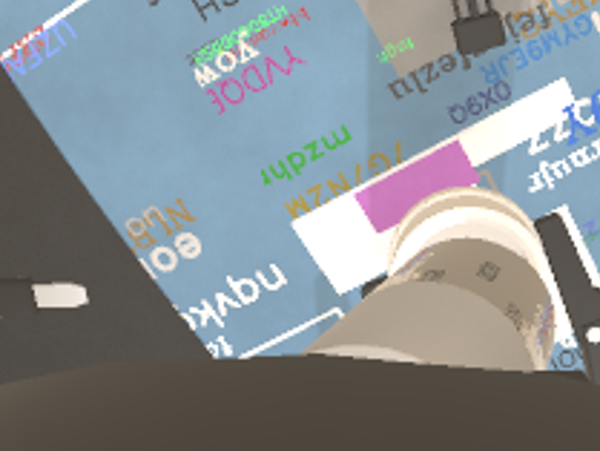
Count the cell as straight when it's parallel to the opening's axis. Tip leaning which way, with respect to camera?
Away from the camera.
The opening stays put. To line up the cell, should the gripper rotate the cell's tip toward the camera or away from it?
Rotate the tip 3.8° toward the camera.
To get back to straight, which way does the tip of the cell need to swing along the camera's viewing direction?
Toward the camera
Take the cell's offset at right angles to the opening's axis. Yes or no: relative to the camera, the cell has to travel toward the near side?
No
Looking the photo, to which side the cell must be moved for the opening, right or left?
Right
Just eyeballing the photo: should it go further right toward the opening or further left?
It should go further right.
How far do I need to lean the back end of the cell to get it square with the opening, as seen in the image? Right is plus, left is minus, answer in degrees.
13.5°
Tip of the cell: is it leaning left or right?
Right.
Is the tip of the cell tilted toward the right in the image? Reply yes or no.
yes
